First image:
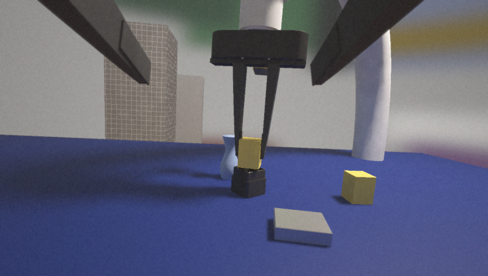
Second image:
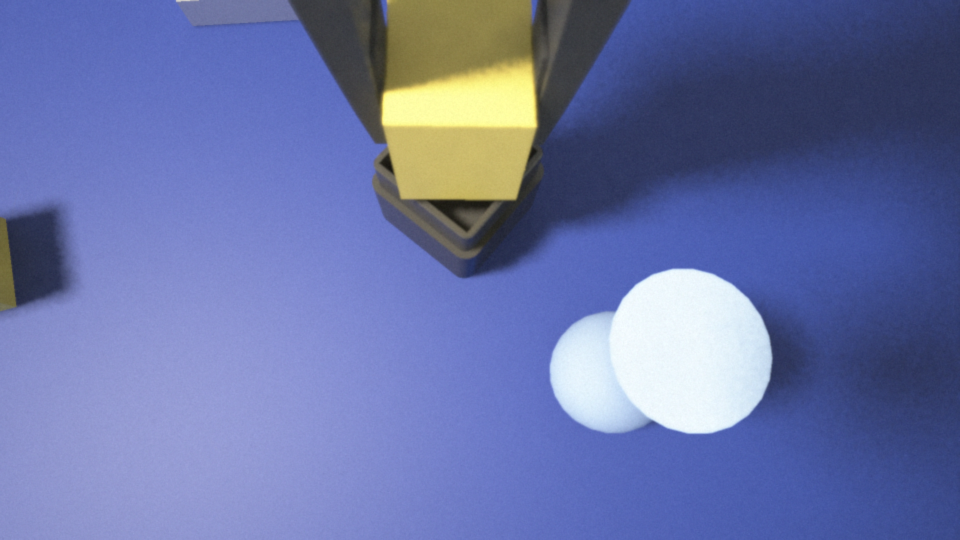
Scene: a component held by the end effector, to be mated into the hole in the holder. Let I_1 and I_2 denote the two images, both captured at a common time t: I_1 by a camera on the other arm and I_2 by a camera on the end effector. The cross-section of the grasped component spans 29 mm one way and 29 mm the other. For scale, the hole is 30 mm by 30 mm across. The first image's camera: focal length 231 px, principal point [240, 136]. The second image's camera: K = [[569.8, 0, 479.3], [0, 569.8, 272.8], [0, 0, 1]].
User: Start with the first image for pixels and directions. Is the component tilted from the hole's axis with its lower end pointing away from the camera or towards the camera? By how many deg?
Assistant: 0 degrees
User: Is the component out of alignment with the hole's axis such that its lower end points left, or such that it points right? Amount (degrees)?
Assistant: 0 degrees
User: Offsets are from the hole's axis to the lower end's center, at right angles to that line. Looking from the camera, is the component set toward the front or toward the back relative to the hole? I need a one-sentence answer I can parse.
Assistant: It is set toward the front.
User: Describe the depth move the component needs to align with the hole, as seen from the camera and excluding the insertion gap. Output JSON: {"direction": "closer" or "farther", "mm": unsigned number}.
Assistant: {"direction": "farther", "mm": 1.2}
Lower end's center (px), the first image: [249, 166]
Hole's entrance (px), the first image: [249, 168]
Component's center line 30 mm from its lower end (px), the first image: [251, 145]
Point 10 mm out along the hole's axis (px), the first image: [249, 161]
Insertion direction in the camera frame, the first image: [-0.06, 0.99, 0.13]
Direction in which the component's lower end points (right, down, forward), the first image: [-0.06, 0.99, 0.13]
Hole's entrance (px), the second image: [459, 156]
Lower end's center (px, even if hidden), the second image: [458, 147]
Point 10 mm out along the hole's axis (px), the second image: [459, 139]
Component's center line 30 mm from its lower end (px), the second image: [459, 81]
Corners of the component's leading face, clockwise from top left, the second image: [405, 98], [511, 100], [513, 198], [403, 197]
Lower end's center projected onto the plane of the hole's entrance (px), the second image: [458, 153]
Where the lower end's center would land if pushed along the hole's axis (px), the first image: [249, 168]
